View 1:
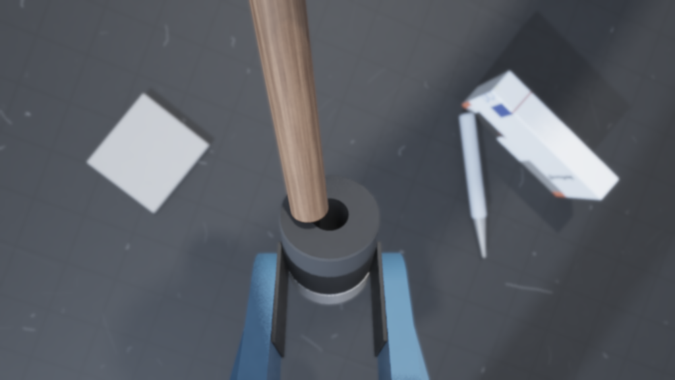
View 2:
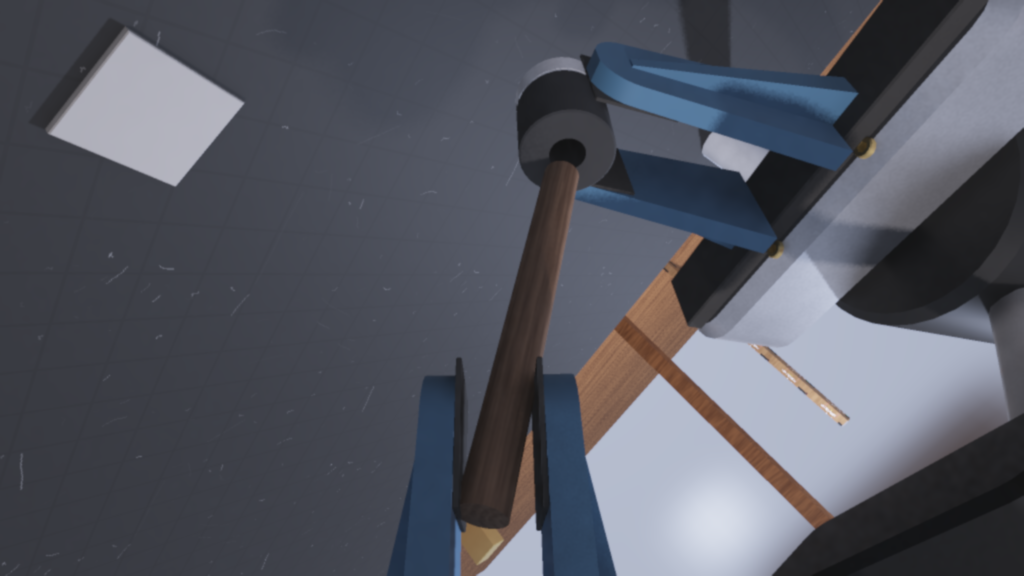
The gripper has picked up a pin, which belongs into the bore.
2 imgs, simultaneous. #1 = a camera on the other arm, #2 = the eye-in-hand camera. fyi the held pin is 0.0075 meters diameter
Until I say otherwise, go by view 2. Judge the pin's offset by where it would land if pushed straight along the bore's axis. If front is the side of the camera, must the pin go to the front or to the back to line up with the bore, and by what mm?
To the front, 3 mm.

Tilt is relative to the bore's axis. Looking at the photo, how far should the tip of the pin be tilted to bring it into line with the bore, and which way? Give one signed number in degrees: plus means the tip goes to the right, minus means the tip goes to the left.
-12°

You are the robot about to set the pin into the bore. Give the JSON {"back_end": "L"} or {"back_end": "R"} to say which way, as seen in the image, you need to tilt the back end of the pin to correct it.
{"back_end": "R"}

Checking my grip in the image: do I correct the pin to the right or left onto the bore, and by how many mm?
Right, 2 mm

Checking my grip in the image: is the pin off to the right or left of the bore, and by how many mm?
Left, 2 mm

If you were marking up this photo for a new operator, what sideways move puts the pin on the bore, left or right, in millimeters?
Right, 2 mm
